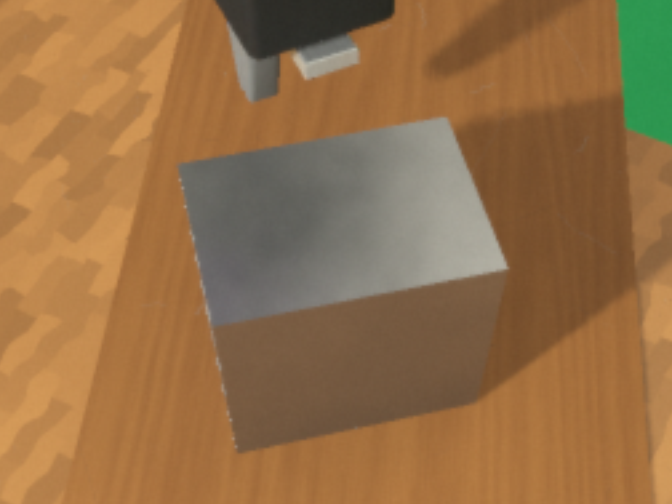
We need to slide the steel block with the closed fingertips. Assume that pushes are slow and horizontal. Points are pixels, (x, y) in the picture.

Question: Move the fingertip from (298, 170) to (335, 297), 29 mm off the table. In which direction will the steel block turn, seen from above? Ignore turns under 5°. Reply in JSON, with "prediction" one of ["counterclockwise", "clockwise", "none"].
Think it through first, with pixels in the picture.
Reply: In the picture, it goes mostly down.
The center of mass is at (337, 292). Projected to the push's height, it's at (337, 310).
The push's line passes through the center of mass.
Pushing down, through the center of mass, slides it with almost no turn.
Answer: {"prediction": "none"}
